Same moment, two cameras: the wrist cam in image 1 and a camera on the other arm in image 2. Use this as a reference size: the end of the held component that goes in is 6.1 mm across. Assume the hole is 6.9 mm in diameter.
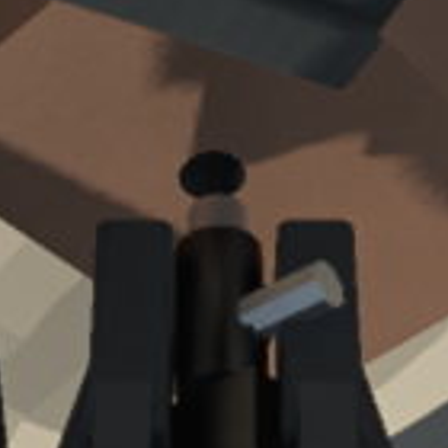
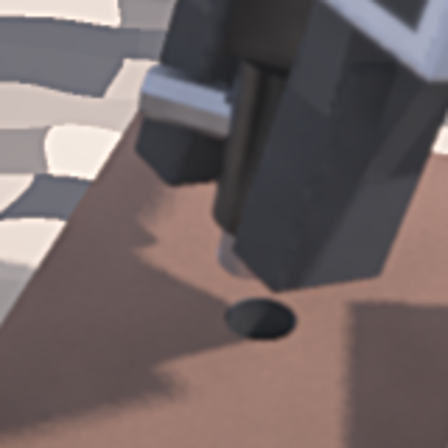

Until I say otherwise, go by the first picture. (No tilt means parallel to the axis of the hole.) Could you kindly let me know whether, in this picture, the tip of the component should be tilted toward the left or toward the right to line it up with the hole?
The tip should be tilted toward the left.
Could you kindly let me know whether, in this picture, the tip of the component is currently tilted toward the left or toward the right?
The tip is tilted toward the right.
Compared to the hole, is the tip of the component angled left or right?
Right.
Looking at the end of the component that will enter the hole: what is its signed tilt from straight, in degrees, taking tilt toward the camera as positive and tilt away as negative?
5.1°
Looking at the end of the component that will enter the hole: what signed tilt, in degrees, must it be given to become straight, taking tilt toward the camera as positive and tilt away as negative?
-5.1°
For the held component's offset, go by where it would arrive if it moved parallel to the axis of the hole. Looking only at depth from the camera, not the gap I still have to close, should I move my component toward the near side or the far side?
Toward the far side.
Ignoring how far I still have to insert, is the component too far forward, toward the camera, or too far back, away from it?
It's too far forward.
